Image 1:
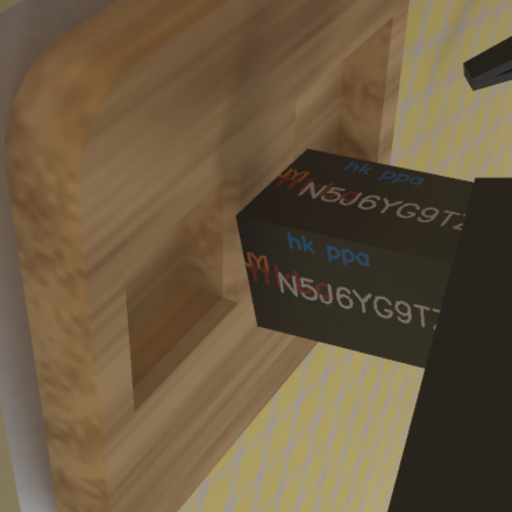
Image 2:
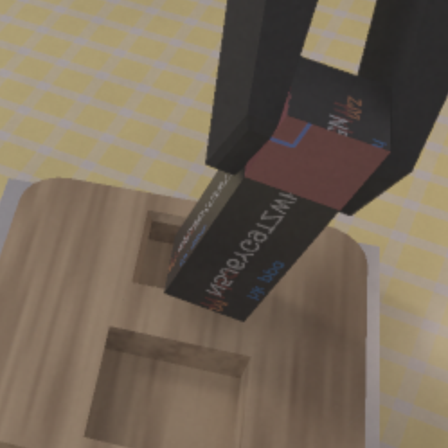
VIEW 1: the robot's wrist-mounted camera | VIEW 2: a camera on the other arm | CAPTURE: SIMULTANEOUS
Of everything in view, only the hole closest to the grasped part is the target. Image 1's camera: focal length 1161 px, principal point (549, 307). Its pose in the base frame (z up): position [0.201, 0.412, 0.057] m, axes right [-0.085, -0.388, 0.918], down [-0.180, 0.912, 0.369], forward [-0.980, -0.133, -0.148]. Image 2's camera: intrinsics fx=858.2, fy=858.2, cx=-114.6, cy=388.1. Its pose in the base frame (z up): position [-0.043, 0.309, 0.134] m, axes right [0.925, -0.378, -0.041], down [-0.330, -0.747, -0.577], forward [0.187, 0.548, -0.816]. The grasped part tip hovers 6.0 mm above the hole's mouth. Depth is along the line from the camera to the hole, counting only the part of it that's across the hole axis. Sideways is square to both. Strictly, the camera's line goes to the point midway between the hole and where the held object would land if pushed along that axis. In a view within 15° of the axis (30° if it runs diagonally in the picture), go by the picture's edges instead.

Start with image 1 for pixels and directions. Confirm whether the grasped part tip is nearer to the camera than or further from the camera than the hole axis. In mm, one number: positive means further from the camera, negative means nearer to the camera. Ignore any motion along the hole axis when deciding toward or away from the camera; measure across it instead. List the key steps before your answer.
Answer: Image 1: leading end at (281, 236), hole at (187, 288)
Image 2: leading end at (208, 278), hole at (193, 255)
Let g be the gap along the axis, d the offset away from image 1's camera, and s the offset downward in image 1
s ≈ -10.6 mm
In image 1 it looks 7.9 mm out along the axis: 0.91 g + 0.42 d + 0.02 s = 7.9
In image 2 it looks -3.6 mm out along the axis: 0.72 g - 0.54 d + 0.43 s = -3.6
Solving: g = 6.0 mm, d = 6.3 mm
So: +6.3

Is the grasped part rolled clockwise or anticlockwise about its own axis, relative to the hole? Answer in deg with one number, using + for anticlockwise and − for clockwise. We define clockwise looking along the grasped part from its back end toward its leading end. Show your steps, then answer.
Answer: Across its leading end, its midline runs from (271, 180) to (290, 289)
Matched to the hole, that would run from (271, 180) to (290, 288)
So it's rolled about 0°
So: 0

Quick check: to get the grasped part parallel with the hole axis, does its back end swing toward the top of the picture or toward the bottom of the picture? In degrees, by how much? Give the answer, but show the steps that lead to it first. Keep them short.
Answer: Leading end at (281, 236)
20 mm back along its center line: (421, 268)
If it were straight, that would be at (421, 293)
The difference has a component of 22.4 px toward the top of the picture
At about 7.97 px/mm, that's 22.4 / 7.97 = 2.8 mm
Its back end leans asin(2.8 / 20) = 8° that way, so its leading end points toward the bottom of the picture
So: Down, 8°

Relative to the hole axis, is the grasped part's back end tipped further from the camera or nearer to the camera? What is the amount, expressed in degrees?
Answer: Nearer, 8°
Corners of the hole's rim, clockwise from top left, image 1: (133, 272), (233, 182), (232, 301), (141, 395)
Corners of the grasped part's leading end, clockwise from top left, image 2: (174, 236), (251, 263), (243, 322), (163, 293)
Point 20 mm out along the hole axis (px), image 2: (218, 185)
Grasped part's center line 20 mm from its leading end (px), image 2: (258, 211)
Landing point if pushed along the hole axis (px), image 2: (200, 297)
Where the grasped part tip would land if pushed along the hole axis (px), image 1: (240, 220)

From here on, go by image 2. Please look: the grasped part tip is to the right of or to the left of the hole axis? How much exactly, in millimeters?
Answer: Right, 4.4 mm

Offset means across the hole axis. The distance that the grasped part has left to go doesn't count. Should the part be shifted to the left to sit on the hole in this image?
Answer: Yes
